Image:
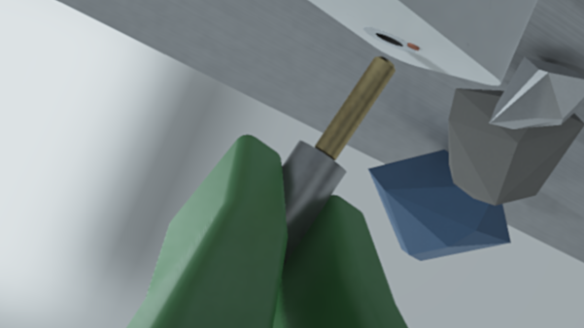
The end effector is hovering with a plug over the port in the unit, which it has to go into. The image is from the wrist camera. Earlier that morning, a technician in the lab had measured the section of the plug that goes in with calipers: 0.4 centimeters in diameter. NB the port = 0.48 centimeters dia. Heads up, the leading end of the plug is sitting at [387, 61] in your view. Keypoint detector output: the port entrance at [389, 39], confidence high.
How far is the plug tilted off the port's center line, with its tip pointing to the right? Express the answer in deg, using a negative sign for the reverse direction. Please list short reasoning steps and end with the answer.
Tip at [387, 61]
20 mm back along its center line: [315, 166]
If it were straight, that would be at [335, 178]
The difference has a component of 22.2 px to the left
At about 6.46 px/mm, that's 22.2 / 6.46 = 3.4 mm
Its tail end leans asin(3.4 / 20) = 10° that way, so its tip points to the right
Answer: 10

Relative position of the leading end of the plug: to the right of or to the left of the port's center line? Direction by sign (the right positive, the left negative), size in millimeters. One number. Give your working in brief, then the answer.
Tip at [387, 61], port at [389, 39]
Gap along the axis ≈ 3.3 mm
Pushed straight in, it lands at [395, 41]
Its miss has a component of 6.5 px to the right
Scale that way ≈ 6.39 px/mm
Offset = 6.5 / 6.39 = 1.0 mm
Answer: 1.0

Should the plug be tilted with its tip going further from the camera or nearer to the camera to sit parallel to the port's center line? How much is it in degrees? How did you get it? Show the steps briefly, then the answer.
If it were straight, the plug would be seen about 80° from end-on
It's seen about 78° from end-on
Its tail end leans 80 - 78 = 2° nearer to the camera, so its tip points further from the camera
Answer: nearer, 2°

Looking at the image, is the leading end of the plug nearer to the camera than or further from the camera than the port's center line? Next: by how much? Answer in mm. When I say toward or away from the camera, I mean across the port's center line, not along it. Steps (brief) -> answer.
Tip at [387, 61], port at [389, 39]
Gap along the axis ≈ 3.3 mm
Pushed straight in, it lands at [395, 41]
Its miss has a component of 0.6 px nearer to the camera
Scale that way ≈ 1.27 px/mm
Offset = 0.6 / 1.27 = 0.5 mm
Answer: nearer, 0.5 mm

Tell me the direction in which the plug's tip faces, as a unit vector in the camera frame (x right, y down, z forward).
[0.55, -0.83, 0.09]

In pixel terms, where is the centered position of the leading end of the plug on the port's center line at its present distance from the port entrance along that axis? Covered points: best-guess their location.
[380, 58]
